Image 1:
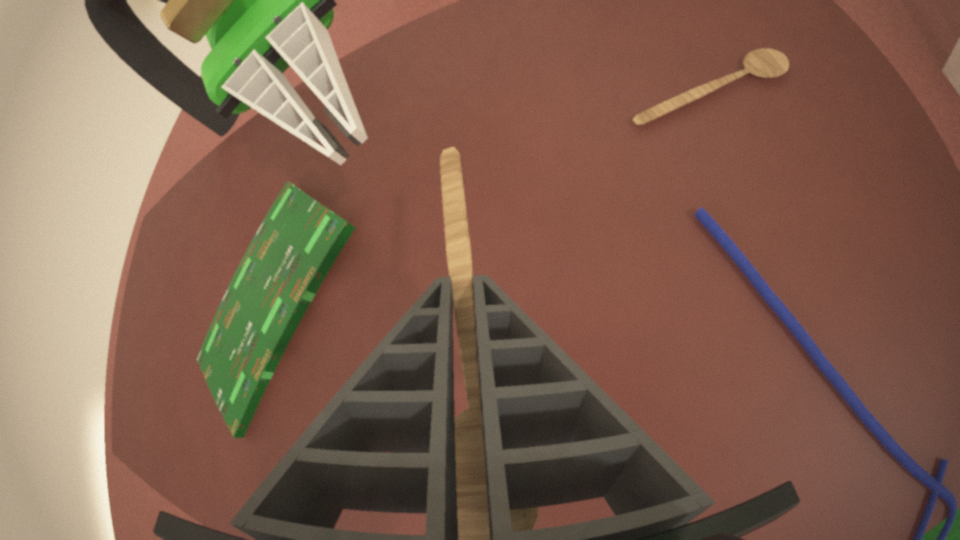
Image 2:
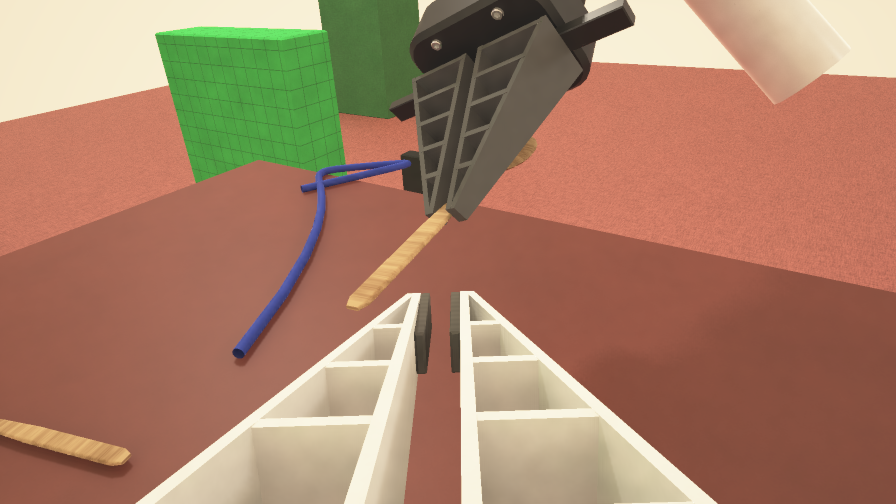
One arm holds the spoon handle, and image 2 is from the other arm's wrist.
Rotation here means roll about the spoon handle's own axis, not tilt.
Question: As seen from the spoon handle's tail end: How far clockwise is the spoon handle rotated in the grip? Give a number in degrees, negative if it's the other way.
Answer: -18

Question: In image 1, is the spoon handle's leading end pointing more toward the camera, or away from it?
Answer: away
